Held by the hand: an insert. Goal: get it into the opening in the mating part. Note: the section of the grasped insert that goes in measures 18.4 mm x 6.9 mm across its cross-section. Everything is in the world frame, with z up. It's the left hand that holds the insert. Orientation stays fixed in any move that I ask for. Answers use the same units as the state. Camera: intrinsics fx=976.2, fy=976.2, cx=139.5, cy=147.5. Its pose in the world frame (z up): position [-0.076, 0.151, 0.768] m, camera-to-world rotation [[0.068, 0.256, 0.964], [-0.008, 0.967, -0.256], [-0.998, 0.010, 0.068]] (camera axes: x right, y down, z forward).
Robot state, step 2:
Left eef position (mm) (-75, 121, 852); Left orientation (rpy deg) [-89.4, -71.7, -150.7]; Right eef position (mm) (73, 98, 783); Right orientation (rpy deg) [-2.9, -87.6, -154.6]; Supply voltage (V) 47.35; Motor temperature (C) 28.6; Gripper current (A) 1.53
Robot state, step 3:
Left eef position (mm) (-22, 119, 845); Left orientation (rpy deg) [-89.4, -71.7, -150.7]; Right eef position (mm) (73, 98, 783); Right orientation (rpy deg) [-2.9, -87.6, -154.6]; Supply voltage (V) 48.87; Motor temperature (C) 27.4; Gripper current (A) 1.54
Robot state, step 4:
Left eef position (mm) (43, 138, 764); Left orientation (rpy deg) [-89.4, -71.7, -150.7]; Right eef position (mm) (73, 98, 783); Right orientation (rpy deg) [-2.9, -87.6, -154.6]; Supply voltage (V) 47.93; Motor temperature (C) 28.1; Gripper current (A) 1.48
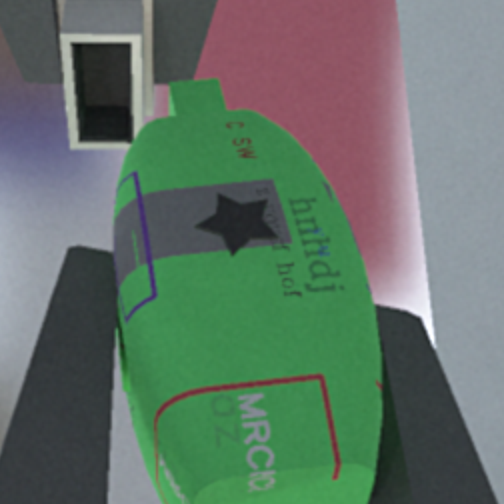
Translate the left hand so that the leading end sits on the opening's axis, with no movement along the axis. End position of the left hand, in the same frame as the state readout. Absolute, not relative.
(42, 138, 777)
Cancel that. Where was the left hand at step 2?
(-75, 121, 852)
